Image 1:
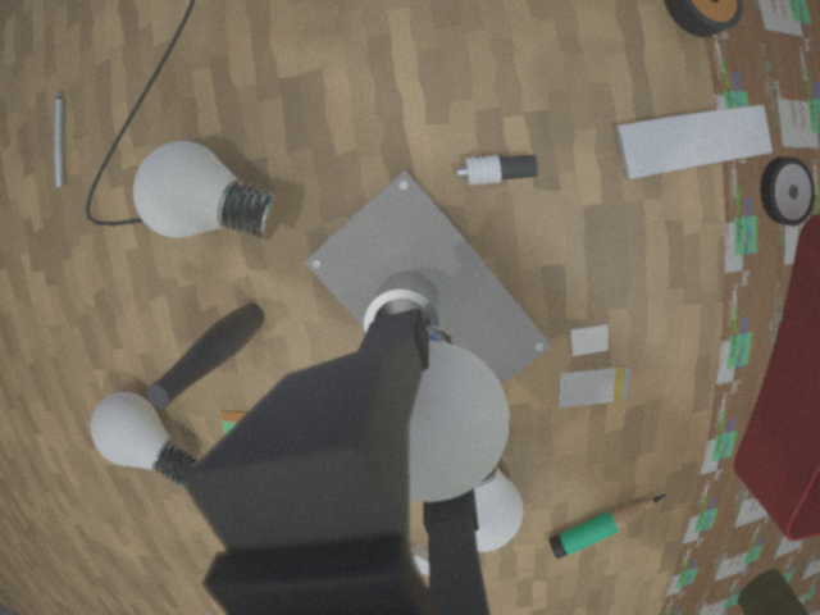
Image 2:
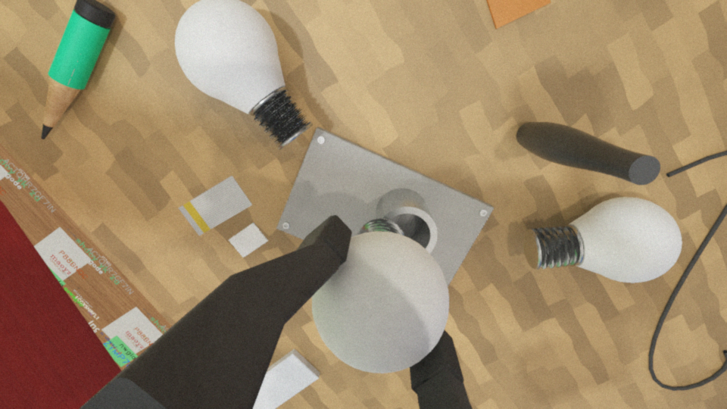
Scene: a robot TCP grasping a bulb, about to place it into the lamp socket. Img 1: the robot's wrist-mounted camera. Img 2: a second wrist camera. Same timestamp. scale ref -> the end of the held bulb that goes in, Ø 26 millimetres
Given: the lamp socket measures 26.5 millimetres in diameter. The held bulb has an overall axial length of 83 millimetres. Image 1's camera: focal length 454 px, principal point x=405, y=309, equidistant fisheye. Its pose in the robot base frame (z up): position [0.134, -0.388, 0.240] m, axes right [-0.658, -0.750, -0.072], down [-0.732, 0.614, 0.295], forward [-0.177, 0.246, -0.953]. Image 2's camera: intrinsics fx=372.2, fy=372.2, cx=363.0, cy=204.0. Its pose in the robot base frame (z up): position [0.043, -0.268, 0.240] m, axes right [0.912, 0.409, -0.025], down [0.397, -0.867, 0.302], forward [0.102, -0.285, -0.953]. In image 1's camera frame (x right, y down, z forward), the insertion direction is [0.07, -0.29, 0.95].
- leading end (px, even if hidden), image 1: x=428, y=351
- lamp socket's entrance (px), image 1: x=401, y=326
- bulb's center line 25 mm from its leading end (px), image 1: x=428, y=377
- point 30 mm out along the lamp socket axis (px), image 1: x=395, y=351
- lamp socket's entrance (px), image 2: x=406, y=235
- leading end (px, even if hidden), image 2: x=380, y=240
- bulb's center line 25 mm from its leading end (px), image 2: x=380, y=261
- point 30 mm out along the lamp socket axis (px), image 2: x=411, y=259
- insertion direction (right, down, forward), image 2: [0.03, -0.30, 0.95]
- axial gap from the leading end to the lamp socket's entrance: 10.6 mm
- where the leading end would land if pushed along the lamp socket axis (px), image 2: x=380, y=232
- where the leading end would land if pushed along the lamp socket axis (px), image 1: x=429, y=343
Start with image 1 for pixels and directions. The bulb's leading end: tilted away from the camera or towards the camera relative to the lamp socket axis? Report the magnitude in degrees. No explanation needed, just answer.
0 degrees
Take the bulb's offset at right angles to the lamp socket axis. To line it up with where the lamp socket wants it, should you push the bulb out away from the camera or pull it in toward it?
Pull in
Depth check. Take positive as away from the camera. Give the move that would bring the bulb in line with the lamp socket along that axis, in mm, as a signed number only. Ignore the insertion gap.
-6.1
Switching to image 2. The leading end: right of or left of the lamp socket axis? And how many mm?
14.2 mm left
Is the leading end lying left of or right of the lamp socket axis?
left
